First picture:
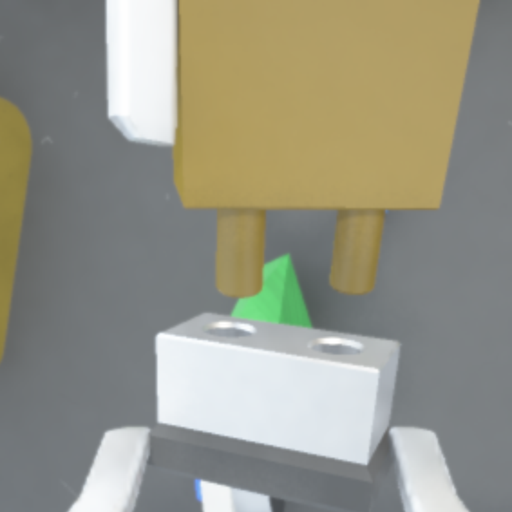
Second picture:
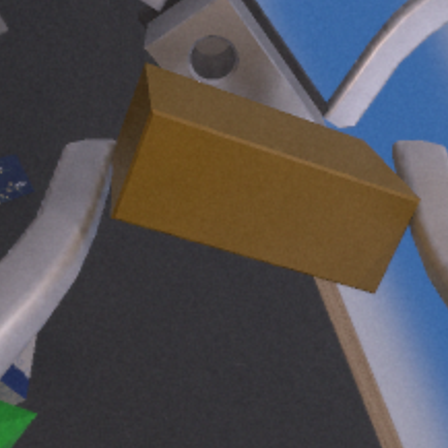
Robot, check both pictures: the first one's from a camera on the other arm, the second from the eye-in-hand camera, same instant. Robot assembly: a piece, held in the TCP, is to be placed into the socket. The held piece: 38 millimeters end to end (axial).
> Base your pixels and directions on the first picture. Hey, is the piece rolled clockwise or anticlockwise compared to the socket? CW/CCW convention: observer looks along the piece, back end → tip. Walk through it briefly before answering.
Across its tip, its midline runs from (217, 291) to (371, 287)
Matched to the socket, that would run from (223, 275) to (374, 304)
So it's rolled about 33° anticlockwise
Answer: Anticlockwise
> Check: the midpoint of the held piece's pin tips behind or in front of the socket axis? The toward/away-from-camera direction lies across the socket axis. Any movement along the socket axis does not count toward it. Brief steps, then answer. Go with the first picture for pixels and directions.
The first picture: tip at (296, 289), socket at (281, 337)
The second picture: tip at (229, 118), socket at (242, 99)
Let g be the gap along the axis, d the offset away from the first picture's camera, and s the offset to the right in the first picture
s ≈ 1.8 mm
In the first picture it looks 7.5 mm out along the axis: 0.96 g + 0.27 d = 7.5
In the second picture it looks -2.7 mm across the axis (right is positive): -0.72 d - 0.7 s = -2.7
Solving: g = 7.2 mm, d = 2.0 mm
Answer: Behind
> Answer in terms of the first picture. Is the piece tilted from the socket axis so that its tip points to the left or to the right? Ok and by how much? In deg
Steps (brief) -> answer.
Tip at (296, 289)
30 mm back along its center line: (314, 64)
If it were straight, that would be at (312, 65)
The difference has a component of 1.1 px to the right
At about 7.57 px/mm, that's 1.1 / 7.57 = 0.1 mm
Its back end leans asin(0.1 / 30) = 0° that way
Answer: 0°
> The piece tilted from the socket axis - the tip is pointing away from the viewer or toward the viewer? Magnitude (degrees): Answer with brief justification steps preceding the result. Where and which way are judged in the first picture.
If it were straight, the piece would be seen about 79° from end-on
It's seen about 70° from end-on
Its back end leans 79 - 70 = 9° toward the viewer, so its tip points away from the viewer
Answer: Away, 9°
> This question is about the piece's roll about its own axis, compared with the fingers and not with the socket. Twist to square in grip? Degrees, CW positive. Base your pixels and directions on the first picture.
-22°
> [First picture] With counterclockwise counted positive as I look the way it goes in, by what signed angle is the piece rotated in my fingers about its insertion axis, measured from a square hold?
-22°
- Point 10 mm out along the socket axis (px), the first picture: (285, 272)
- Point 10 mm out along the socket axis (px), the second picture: (246, 122)
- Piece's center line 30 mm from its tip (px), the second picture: (260, 184)
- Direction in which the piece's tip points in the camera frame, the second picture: [-0.18, -0.34, 0.92]
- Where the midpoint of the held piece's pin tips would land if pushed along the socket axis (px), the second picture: (227, 102)
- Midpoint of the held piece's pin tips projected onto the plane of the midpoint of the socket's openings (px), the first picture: (293, 335)
